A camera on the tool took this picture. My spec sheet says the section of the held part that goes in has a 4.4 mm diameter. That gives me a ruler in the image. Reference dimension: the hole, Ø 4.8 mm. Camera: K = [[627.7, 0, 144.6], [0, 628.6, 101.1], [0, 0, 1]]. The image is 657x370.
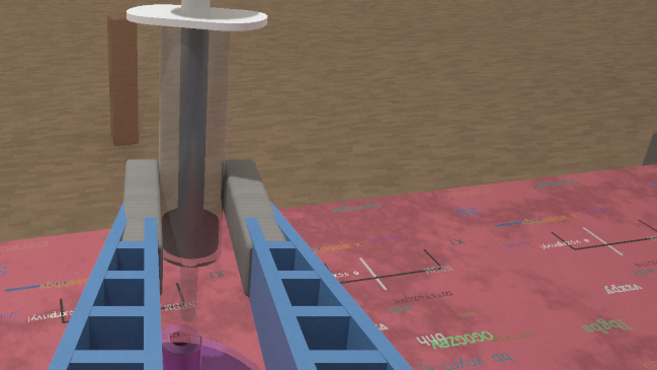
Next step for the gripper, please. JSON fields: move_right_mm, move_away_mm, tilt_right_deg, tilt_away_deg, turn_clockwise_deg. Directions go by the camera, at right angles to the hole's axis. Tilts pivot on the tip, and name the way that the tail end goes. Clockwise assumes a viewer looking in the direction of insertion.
{"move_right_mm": -1.7, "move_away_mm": -6.0, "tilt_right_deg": 0, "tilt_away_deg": -6, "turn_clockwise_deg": 0}

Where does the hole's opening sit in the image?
[180, 338]

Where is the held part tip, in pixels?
[187, 317]

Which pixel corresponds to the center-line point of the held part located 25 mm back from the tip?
[190, 226]

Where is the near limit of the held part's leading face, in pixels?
[187, 322]

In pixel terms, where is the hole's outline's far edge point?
[180, 330]

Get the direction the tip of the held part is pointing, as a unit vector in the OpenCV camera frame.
[0.00, 0.95, 0.31]

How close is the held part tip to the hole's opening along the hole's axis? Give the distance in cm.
0.1 cm

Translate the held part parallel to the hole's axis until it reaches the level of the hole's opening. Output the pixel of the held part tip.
[187, 320]
